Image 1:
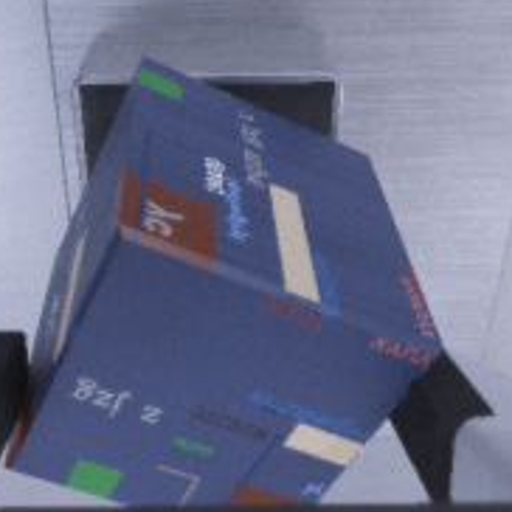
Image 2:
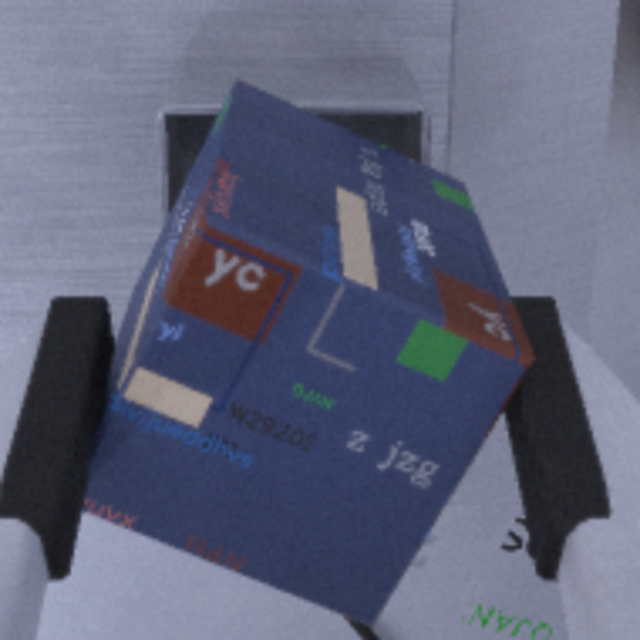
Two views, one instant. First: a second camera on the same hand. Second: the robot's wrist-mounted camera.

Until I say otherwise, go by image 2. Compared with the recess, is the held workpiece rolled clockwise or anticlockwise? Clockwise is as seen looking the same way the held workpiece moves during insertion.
clockwise
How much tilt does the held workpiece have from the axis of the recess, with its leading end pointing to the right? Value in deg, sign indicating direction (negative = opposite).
2
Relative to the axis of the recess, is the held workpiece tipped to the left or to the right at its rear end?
left
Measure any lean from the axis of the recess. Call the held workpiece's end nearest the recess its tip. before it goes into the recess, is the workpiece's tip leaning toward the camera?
no
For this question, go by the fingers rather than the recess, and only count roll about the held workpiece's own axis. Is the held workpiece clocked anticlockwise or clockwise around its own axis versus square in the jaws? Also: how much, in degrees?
26° clockwise
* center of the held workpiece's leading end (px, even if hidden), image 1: (205, 205)
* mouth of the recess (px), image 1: (206, 198)
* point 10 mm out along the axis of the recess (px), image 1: (206, 229)
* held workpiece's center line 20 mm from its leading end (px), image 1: (207, 277)
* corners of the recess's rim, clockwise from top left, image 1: (78, 84), (335, 82), (317, 296), (98, 296)
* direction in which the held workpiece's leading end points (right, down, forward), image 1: [0.01, -0.58, 0.81]
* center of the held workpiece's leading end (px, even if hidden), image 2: (296, 234)
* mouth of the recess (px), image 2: (294, 229)
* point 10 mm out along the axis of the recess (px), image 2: (295, 262)
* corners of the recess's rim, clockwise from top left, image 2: (165, 114), (422, 111), (414, 336), (174, 340)
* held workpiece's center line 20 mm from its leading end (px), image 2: (295, 302)
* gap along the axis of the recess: 2.0 mm
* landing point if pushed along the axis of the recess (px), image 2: (296, 228)
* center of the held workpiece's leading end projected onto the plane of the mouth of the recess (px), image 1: (205, 199)
